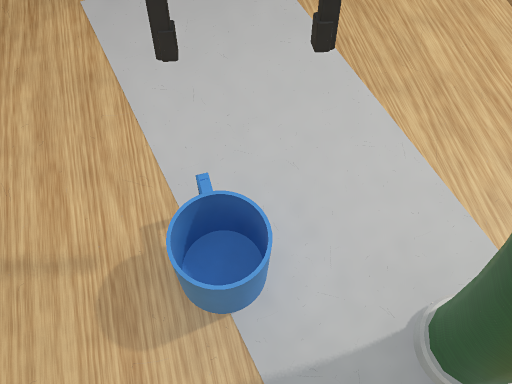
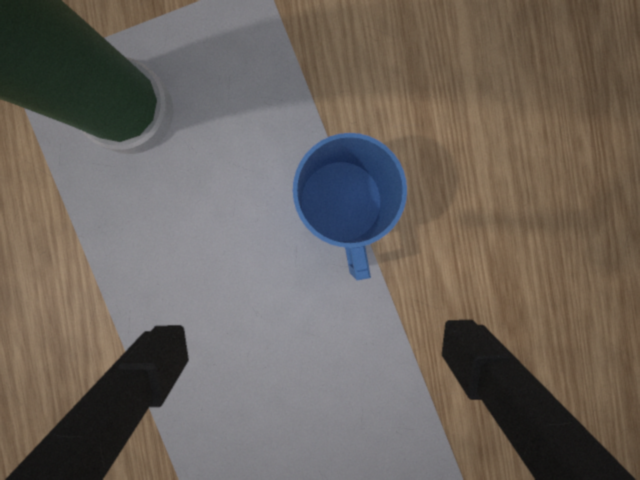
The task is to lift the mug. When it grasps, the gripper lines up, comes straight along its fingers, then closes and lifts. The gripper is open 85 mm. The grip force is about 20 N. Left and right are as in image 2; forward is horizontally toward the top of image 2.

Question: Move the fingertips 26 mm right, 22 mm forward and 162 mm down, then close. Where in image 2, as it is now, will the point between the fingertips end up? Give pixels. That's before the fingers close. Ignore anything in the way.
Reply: [344, 250]

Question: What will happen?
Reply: It's held firmly, and lifts cleanly.

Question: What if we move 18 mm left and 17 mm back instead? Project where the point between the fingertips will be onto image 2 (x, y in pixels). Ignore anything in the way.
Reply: [260, 391]

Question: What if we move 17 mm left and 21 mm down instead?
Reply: [272, 323]

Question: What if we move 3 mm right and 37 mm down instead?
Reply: [322, 313]

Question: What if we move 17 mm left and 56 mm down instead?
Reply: [281, 303]

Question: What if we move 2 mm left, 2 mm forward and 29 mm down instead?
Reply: [311, 312]

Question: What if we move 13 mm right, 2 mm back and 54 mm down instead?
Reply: [340, 309]

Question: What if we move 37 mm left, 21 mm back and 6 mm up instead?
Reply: [198, 417]
